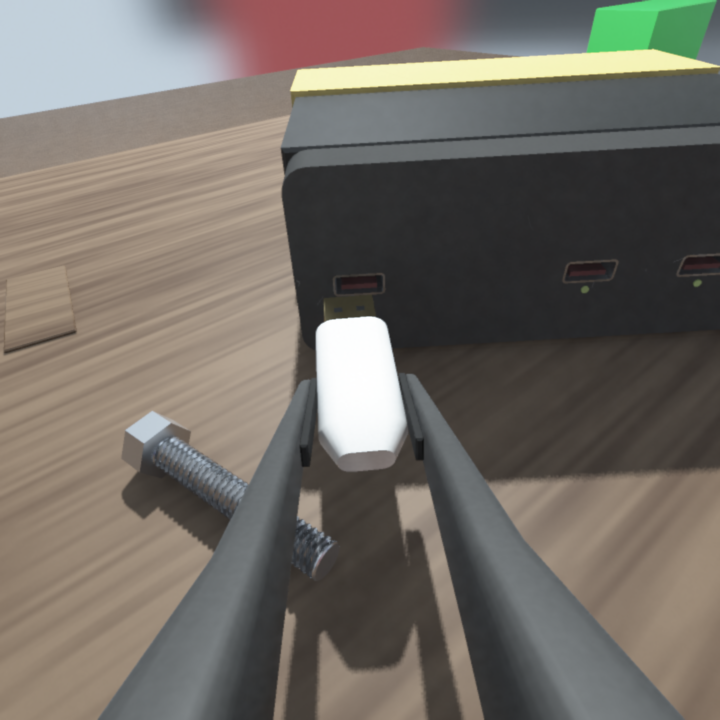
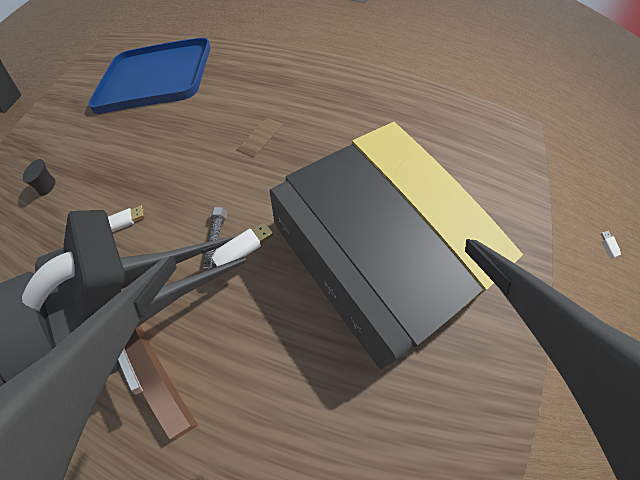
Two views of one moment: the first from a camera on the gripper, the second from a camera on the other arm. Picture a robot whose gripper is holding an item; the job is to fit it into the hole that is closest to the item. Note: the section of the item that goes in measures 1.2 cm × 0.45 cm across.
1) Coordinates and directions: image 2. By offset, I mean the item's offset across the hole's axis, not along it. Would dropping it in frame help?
Yes

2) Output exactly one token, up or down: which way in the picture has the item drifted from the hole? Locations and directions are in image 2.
up

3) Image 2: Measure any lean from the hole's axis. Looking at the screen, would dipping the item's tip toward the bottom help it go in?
Yes
